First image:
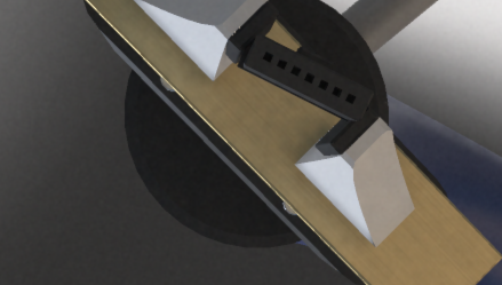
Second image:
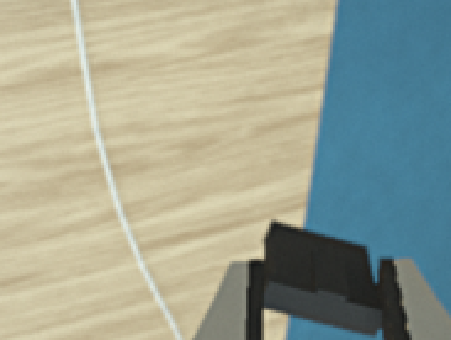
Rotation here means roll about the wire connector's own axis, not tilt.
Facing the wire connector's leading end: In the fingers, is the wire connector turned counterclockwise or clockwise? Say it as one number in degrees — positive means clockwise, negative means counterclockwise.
-20
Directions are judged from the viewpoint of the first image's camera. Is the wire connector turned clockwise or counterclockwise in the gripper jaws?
counterclockwise
